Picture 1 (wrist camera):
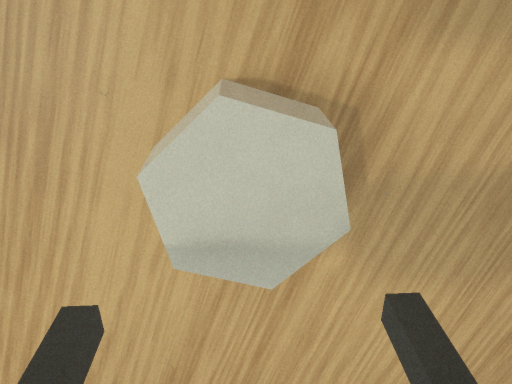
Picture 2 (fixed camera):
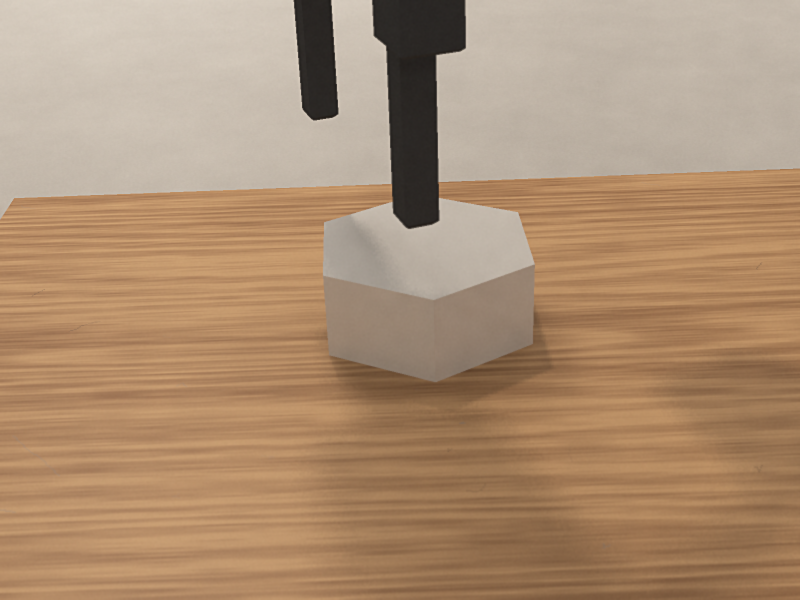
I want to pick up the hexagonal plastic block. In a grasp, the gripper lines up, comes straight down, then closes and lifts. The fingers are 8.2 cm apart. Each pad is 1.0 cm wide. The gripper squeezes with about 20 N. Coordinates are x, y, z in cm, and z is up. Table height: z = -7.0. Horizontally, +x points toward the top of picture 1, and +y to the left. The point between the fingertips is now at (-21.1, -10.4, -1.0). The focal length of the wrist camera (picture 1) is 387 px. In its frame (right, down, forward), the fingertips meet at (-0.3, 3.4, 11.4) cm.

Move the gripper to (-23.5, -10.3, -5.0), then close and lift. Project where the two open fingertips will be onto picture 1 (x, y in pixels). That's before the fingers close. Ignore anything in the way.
(141, 287) and (339, 280)

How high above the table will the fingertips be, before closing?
2.0 cm

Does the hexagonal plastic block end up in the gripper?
No.

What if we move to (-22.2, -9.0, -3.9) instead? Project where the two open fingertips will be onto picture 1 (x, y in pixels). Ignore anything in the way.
(93, 282) and (315, 274)

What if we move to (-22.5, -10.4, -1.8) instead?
(117, 330) and (368, 319)

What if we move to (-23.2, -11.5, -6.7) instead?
(176, 256) and (357, 249)

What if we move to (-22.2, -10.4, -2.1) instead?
(118, 314) and (366, 304)
